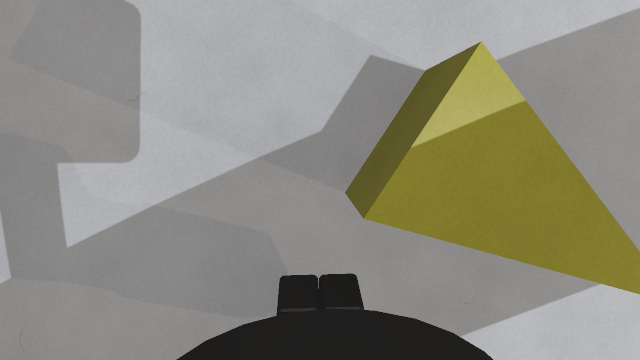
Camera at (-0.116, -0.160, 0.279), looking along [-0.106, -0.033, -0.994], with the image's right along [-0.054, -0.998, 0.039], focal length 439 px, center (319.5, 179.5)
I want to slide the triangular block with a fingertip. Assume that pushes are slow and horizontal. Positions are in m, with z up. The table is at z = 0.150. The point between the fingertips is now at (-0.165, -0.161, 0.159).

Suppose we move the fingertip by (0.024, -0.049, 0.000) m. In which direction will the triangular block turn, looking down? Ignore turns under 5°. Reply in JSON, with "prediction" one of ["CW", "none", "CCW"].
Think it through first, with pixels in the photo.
The push goes from (318, 308) to (486, 213).
In the photo, it goes mostly right.
The center of mass is at (473, 181). Projected to the push's height, it's at (458, 177).
The push's line passes below the center of mass.
Pushing right, below the center of mass, turns it counterclockwise.
Answer: {"prediction": "CCW"}
